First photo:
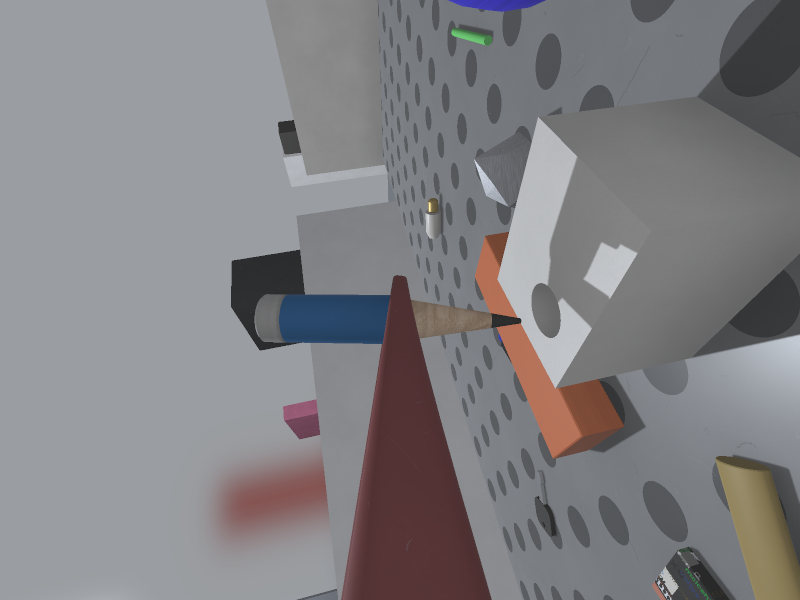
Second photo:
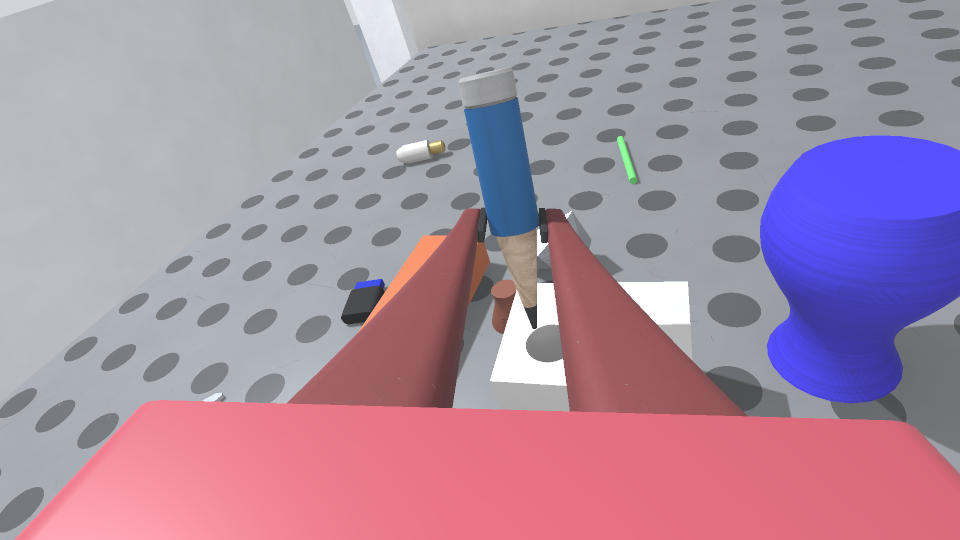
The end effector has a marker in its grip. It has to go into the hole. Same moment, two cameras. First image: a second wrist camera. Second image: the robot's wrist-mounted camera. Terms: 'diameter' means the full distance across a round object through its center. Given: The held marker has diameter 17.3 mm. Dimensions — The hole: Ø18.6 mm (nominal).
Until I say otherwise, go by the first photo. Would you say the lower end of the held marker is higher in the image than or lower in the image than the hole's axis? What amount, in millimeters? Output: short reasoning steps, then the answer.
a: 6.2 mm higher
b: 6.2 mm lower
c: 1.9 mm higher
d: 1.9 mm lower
Leading end at [520, 320], hole at [545, 310]
Gap along the axis ≈ 7.1 mm
Pushed straight in, it lands at [540, 317]
Its miss has a component of 5.5 px toward the bottom of the picture
Scale that way ≈ 2.97 px/mm
Offset = 5.5 / 2.97 = 1.9 mm
So: d
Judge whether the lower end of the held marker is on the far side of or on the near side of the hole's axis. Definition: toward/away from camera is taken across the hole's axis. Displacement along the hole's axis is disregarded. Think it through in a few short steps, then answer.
The first photo: leading end at [520, 320], hole at [545, 310]
The second photo: leading end at [534, 327], hole at [550, 342]
Let g be the gap along the axis, d the offset away from the first photo's camera, and s the offset downward in the first photo
s ≈ 1.8 mm
In the first photo it looks 8.4 mm out along the axis: 0.89 g + 0.45 d = 8.4
In the second photo it looks -4.2 mm across the axis (right is positive): -0.6 d - 0.8 s = -4.2
Solving: g = 7.1 mm, d = 4.6 mm
So: Far side
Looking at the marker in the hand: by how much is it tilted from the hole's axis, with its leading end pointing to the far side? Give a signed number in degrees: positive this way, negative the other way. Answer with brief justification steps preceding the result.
If it were straight, the marker would be seen about 66° from end-on
It's seen about 78° from end-on
Its back end leans 78 - 66 = 12° to the far side, so its leading end points to the near side
So: -12
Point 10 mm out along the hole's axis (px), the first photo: [516, 316]
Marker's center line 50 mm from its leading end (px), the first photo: [375, 319]
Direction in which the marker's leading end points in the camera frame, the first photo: [1.00, 0.01, -0.09]
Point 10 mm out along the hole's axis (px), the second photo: [545, 324]
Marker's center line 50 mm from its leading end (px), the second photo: [509, 200]
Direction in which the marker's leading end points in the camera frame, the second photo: [0.21, 0.90, 0.38]
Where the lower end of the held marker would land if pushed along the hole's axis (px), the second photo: [538, 340]
